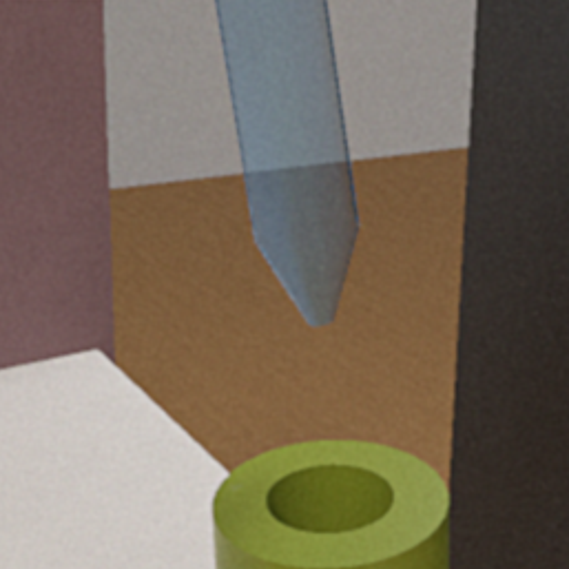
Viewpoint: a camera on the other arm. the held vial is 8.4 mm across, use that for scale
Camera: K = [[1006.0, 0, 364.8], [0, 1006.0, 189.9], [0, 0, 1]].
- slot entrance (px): [330, 496]
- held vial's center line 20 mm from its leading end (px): [283, 78]
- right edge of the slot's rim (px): [394, 494]
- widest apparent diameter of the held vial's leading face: 26 px
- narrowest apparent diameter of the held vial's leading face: 8 px
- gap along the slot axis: 0.0087 m
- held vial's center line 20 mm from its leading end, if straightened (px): [313, 76]
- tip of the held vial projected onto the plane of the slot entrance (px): [324, 419]
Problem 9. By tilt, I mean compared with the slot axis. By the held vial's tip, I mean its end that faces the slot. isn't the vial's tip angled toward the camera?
yes
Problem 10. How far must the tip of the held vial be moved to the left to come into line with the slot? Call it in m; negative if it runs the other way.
-0.0003
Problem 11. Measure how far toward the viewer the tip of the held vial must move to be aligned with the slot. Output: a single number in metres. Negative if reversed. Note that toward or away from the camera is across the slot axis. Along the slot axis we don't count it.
+0.0122
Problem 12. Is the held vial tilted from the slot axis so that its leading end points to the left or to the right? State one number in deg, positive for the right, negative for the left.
+7
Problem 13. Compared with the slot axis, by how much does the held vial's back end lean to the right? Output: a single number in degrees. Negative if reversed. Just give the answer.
-7
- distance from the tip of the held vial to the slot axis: 0.0122 m
